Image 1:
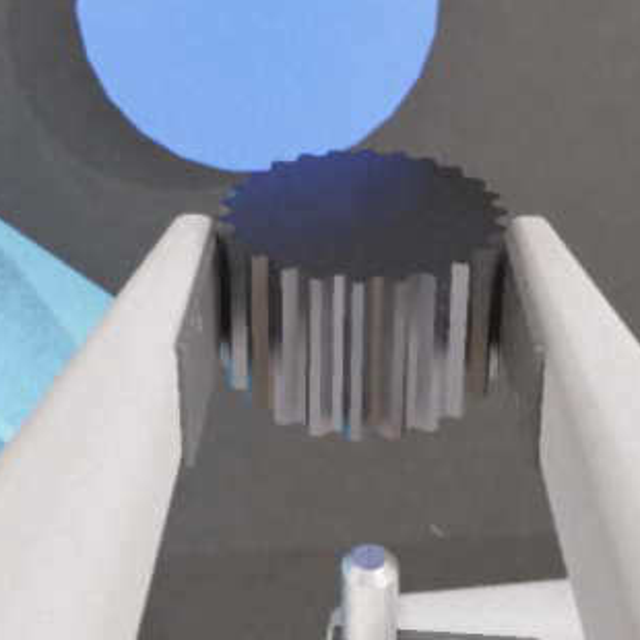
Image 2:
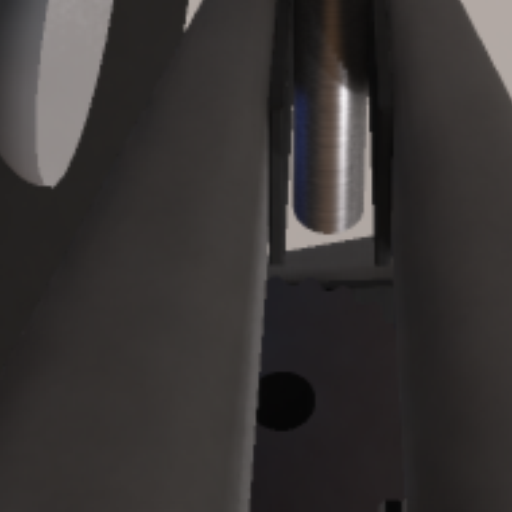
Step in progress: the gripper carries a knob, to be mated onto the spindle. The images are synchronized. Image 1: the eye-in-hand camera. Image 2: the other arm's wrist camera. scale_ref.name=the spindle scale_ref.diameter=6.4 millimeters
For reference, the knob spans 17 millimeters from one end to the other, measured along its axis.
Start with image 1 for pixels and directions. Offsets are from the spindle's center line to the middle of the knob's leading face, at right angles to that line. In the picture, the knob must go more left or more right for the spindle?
More right
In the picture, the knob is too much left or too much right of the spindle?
Too much left
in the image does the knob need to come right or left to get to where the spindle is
right
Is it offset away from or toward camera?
Away
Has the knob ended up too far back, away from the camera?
Yes
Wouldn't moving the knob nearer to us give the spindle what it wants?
Yes
